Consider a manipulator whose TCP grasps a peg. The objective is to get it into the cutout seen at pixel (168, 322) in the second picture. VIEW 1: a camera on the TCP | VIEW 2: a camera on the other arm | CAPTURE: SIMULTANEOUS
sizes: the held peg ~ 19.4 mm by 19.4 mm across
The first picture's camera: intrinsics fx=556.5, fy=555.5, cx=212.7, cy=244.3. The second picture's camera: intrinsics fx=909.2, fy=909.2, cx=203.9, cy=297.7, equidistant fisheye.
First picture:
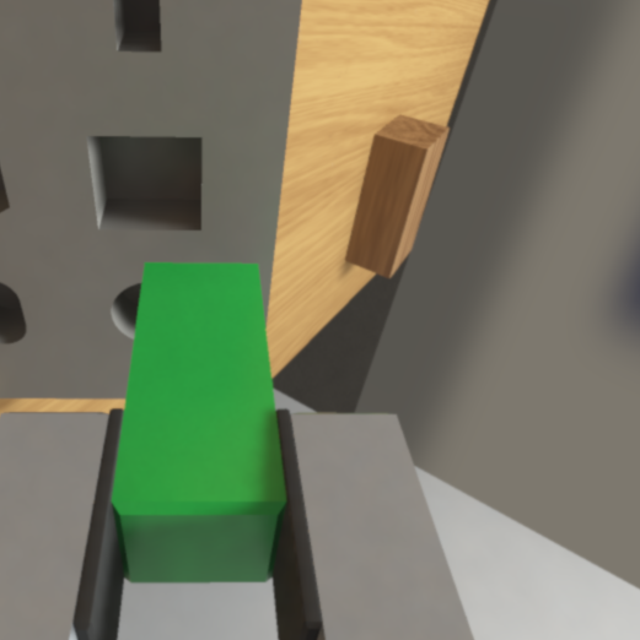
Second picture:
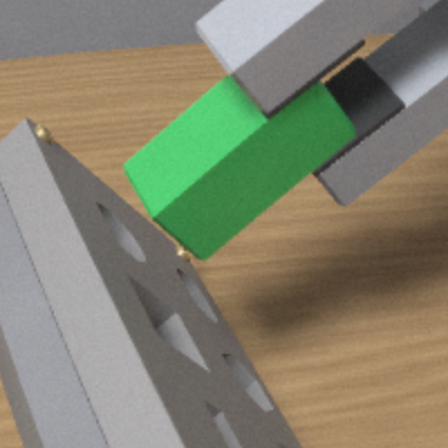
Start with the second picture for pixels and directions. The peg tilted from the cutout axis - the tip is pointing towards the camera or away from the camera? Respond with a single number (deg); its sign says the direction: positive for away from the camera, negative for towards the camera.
0
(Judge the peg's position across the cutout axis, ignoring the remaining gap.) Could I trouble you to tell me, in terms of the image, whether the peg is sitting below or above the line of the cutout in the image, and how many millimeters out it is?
Above, 18.6 mm
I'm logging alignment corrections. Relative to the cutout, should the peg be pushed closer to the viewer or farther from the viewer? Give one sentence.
It should be pushed closer to the viewer.
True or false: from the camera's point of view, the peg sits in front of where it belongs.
False
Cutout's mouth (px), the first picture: (147, 186)
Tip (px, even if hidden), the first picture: (201, 300)
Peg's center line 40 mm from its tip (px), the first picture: (199, 518)
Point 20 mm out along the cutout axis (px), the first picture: (136, 253)
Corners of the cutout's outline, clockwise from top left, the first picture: (86, 135), (202, 137), (201, 230), (98, 229)
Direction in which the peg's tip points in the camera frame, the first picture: [-0.01, -0.60, 0.80]
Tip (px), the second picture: (160, 215)
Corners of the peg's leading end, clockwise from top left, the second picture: (124, 172), (168, 212), (197, 259), (151, 219)
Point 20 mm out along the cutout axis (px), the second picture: (239, 263)
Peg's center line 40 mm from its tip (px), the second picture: (303, 95)
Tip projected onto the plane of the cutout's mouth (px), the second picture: (115, 254)
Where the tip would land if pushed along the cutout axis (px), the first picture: (201, 256)
